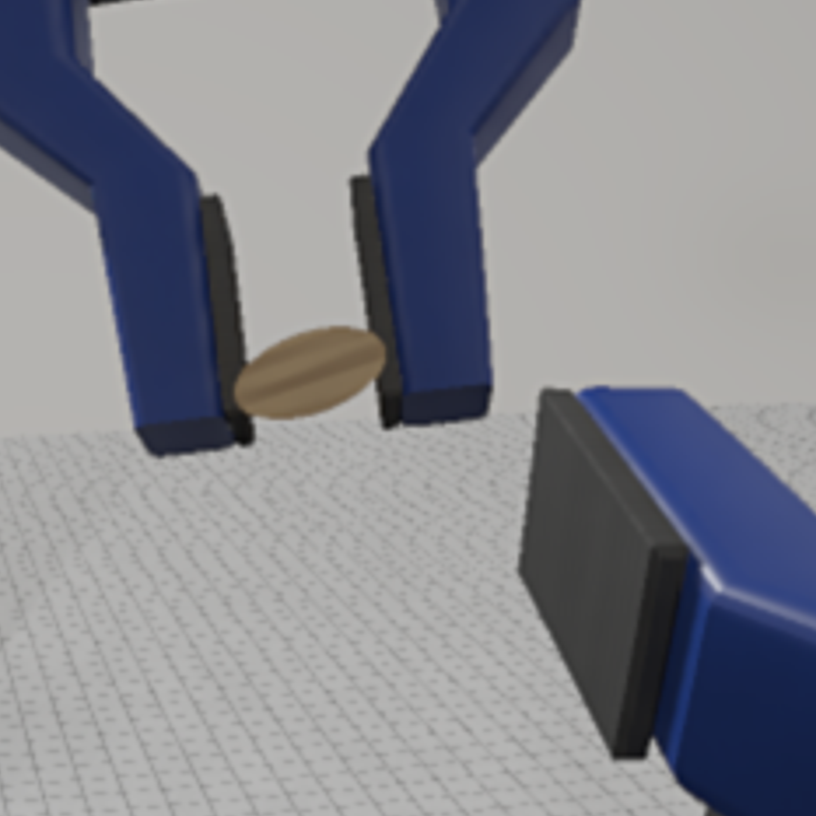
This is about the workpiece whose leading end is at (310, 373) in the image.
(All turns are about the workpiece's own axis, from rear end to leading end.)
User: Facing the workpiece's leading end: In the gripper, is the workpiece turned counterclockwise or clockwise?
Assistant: Counterclockwise
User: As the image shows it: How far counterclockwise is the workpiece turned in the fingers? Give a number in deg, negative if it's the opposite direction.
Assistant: 12.7
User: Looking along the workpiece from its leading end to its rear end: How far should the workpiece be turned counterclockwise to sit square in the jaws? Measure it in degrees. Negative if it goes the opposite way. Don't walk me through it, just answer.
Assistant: -12.7
